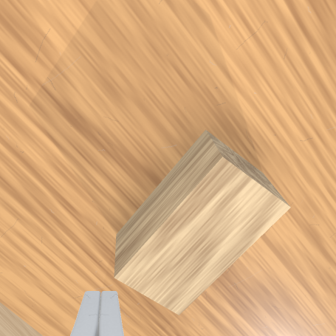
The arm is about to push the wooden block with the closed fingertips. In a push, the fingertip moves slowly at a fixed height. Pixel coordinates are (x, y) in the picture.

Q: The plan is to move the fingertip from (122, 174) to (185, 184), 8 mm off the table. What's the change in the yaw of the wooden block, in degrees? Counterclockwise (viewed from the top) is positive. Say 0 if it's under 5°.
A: -25
